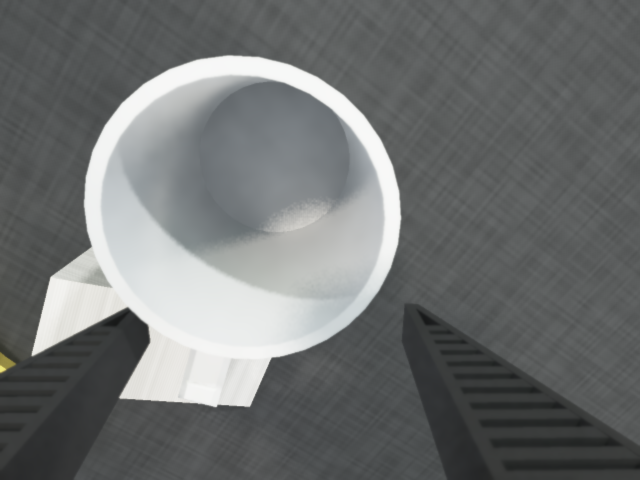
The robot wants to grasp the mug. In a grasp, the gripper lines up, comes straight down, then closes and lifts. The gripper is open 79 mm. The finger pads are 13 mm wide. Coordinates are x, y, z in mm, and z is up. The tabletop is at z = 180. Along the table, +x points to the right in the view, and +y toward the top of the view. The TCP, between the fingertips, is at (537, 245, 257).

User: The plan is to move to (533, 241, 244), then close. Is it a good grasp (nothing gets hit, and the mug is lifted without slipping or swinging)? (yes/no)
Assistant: yes

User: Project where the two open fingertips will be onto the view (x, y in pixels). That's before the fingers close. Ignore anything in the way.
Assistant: (152, 312) and (384, 312)

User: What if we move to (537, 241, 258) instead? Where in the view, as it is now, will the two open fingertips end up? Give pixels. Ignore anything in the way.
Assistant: (148, 334) and (403, 334)

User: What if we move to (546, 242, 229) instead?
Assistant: (199, 290) and (410, 290)

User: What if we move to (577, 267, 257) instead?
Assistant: (277, 254) and (542, 255)

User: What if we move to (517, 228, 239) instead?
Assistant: (114, 340) and (334, 339)
